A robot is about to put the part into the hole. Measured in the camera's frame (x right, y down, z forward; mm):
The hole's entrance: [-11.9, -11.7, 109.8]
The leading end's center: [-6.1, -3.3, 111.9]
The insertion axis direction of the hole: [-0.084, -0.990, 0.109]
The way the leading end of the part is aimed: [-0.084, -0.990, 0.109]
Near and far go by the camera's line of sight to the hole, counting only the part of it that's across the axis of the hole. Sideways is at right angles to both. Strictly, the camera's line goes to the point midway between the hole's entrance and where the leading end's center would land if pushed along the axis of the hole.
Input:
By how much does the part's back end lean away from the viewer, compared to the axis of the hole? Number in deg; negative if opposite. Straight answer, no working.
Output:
0
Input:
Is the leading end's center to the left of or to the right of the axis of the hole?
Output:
right
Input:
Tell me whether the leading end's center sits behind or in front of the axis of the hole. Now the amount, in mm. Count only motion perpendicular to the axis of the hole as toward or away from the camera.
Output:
behind, 2.7 mm
